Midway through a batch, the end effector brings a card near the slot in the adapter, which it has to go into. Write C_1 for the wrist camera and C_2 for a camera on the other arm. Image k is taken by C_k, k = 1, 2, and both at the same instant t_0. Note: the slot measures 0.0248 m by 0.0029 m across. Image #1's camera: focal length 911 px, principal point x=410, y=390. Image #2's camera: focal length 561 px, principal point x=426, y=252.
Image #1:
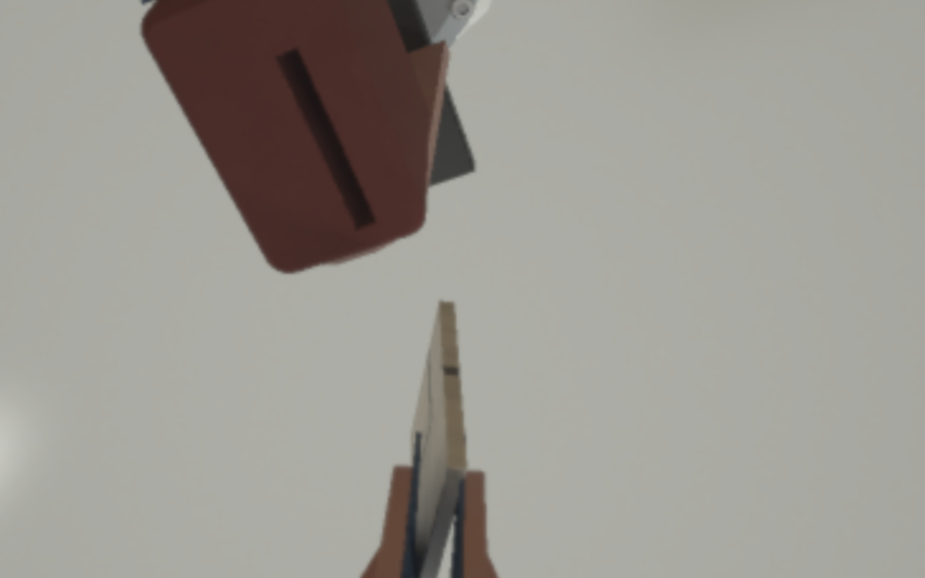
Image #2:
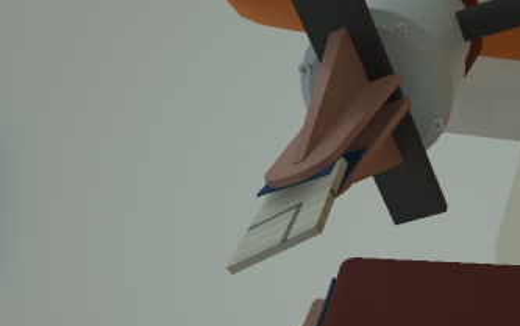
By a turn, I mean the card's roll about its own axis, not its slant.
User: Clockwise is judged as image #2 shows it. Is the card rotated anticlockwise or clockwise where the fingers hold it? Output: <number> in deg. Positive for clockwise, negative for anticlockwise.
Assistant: -7
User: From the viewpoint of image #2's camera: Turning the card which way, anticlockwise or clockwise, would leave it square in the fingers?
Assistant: Clockwise
